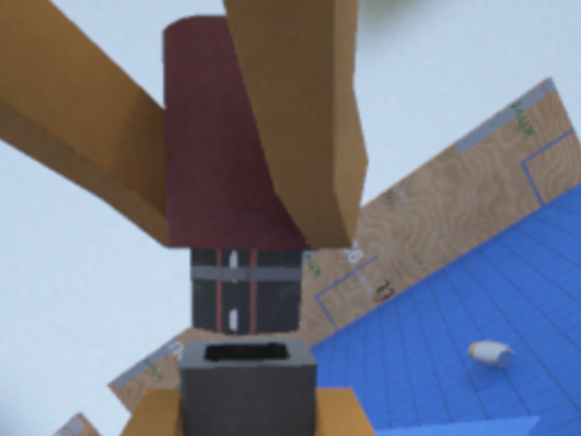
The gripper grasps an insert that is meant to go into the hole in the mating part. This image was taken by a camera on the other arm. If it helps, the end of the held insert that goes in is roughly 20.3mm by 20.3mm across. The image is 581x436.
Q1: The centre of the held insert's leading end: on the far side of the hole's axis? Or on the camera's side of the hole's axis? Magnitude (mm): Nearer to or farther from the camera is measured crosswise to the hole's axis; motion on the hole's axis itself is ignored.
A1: Hard to tell from this view: somewhere between 6 mm to the camera's side and 6 mm to the far side. I'd look again from closer, or from another side.
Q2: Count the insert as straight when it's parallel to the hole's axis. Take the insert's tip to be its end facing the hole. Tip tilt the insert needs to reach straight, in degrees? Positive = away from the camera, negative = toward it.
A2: +3°
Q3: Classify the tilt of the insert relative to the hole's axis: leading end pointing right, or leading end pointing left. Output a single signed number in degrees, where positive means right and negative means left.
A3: -2
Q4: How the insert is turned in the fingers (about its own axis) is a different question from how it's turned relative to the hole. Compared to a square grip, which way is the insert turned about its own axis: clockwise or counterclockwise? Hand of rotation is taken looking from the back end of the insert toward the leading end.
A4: clockwise
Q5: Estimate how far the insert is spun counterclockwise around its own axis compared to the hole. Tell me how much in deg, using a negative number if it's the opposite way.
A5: 32
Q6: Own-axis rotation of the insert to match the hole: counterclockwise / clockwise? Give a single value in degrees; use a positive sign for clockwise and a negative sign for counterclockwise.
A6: 32
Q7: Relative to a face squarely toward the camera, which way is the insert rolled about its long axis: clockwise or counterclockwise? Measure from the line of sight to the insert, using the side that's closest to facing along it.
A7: counterclockwise
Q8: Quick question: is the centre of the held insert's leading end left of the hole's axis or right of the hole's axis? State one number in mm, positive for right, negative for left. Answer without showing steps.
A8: 0
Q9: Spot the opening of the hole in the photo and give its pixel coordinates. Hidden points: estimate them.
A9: [246, 351]
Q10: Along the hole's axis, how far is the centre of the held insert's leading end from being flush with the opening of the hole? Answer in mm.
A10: 6 mm
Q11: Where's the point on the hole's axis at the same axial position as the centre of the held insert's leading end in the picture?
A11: [245, 328]
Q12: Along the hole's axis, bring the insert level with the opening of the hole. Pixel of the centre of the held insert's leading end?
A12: [245, 353]
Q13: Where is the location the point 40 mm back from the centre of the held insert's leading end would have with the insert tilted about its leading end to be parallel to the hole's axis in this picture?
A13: [241, 142]
